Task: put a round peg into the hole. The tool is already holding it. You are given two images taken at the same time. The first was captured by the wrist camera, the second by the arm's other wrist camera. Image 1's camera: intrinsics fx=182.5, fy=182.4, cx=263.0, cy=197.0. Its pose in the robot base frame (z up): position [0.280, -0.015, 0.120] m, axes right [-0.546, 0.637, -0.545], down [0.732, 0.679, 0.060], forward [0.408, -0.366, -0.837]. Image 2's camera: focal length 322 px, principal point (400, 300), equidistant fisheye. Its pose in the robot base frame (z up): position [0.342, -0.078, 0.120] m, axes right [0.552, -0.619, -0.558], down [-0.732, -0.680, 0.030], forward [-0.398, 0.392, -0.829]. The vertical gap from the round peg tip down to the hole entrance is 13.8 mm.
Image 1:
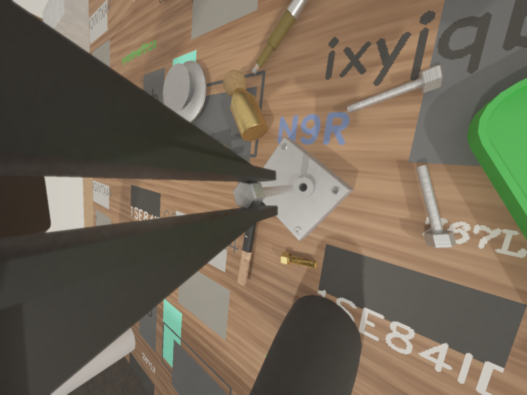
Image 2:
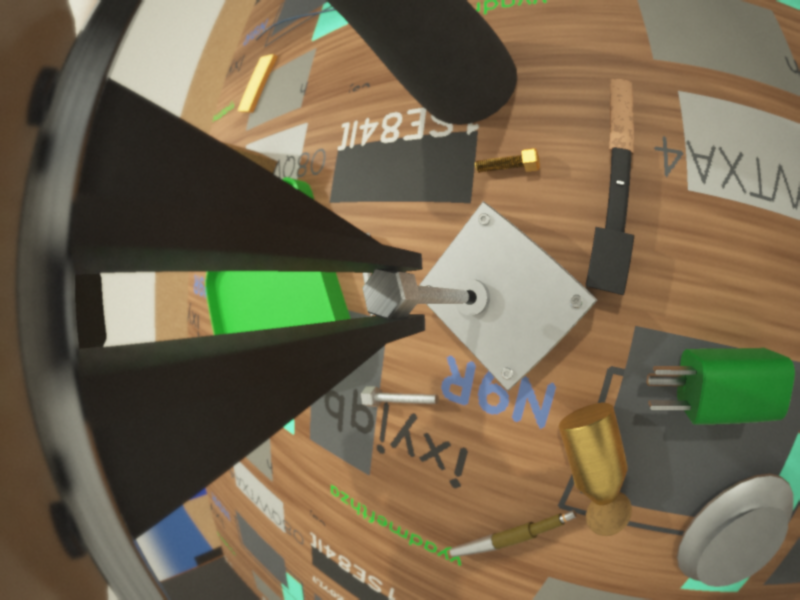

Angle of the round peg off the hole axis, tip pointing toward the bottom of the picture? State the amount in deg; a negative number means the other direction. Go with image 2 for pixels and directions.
2

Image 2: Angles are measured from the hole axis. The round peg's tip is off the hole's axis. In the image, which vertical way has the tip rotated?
Down

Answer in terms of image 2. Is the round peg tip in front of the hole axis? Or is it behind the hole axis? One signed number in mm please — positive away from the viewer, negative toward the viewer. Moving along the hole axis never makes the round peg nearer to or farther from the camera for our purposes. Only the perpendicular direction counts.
-2.7

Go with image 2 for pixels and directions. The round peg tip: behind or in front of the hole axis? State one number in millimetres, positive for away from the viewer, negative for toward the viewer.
-2.7

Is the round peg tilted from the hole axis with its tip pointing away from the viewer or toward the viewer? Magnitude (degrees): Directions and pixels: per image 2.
0°
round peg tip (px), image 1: (290, 188)
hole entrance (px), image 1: (302, 187)
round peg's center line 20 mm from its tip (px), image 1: (274, 190)
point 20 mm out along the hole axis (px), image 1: (290, 187)
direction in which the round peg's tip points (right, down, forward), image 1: [0.54, -0.10, 0.83]
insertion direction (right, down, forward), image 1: [0.54, -0.06, 0.84]
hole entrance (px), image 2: (469, 297)
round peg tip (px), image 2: (462, 296)
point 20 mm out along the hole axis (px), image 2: (447, 298)
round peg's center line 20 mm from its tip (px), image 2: (434, 295)
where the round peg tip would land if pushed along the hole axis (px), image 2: (476, 295)
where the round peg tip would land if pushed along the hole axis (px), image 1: (299, 188)

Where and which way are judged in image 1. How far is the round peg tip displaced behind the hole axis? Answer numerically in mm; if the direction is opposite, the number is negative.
2.7

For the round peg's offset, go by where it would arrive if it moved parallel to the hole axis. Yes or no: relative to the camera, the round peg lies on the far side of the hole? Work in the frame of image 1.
Yes
